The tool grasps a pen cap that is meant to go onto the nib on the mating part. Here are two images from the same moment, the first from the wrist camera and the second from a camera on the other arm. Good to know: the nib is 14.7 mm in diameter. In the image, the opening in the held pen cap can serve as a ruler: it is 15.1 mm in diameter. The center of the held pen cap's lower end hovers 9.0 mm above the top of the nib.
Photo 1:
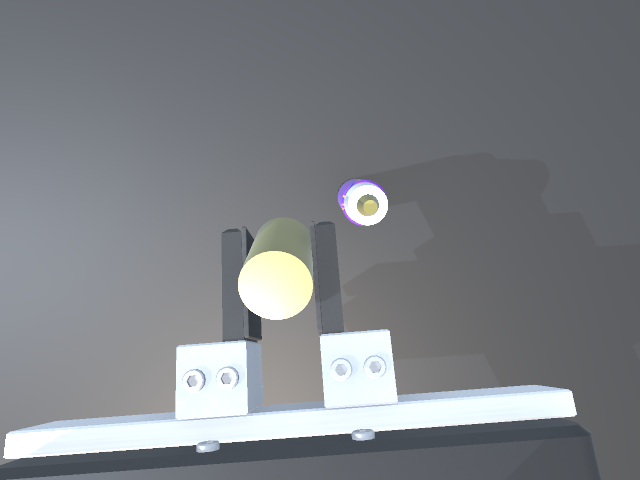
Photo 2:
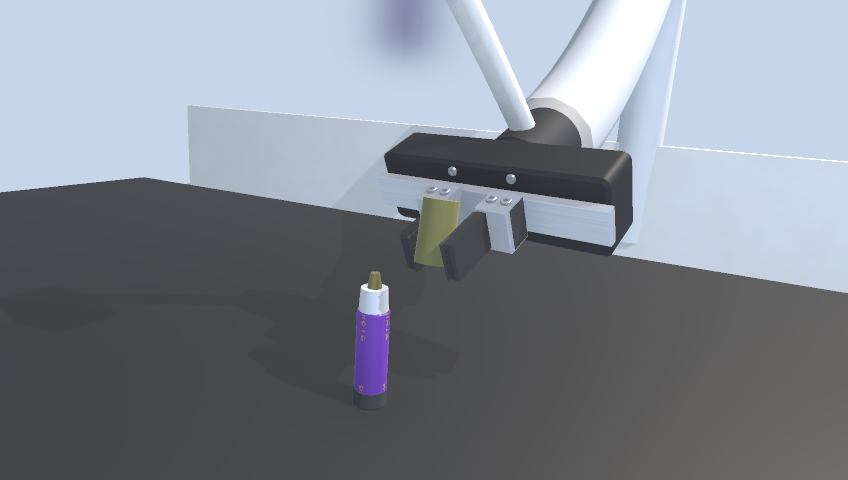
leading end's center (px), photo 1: (284, 245)
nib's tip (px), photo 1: (370, 207)
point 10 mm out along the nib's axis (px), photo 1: (374, 209)
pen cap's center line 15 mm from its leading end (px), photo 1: (280, 263)
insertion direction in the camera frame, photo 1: [0.01, -0.15, 0.99]
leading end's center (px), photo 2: (432, 263)
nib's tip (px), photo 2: (375, 272)
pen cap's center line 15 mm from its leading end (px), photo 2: (436, 231)
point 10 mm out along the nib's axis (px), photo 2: (376, 252)
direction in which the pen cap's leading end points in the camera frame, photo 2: [-0.15, 0.98, 0.10]
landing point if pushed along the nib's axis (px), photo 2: (430, 282)
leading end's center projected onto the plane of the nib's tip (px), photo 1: (286, 240)
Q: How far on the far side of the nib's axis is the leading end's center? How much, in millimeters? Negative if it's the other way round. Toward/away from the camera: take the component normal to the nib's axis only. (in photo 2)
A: -10.1
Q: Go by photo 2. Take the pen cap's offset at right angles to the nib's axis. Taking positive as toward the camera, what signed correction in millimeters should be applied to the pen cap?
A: -10.1 mm
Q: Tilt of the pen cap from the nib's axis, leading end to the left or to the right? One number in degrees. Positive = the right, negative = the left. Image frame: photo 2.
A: -5
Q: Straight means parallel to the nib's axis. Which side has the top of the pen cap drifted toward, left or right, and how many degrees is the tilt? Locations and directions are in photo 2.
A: Right, 5°
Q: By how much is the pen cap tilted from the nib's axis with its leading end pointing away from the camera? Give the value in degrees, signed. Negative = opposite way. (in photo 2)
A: -8
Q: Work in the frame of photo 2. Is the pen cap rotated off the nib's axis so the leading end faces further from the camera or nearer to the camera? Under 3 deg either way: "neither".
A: nearer
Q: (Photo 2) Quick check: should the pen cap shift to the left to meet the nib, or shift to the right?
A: It should shift to the left.
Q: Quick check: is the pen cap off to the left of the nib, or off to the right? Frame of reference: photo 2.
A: It's off to the right.
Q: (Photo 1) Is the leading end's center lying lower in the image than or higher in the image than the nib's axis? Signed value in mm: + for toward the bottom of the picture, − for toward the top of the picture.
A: 10.5
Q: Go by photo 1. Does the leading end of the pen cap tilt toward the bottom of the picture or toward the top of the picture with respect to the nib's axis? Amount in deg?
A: 9 deg up
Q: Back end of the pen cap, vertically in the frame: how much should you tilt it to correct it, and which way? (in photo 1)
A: 9°, up
